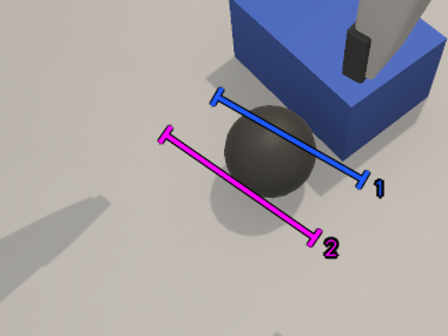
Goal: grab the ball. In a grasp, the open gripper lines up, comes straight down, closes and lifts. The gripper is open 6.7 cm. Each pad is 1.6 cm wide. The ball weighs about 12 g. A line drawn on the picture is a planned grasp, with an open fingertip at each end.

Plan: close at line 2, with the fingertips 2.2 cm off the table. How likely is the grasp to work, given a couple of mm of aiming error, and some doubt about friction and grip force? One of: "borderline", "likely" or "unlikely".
unlikely
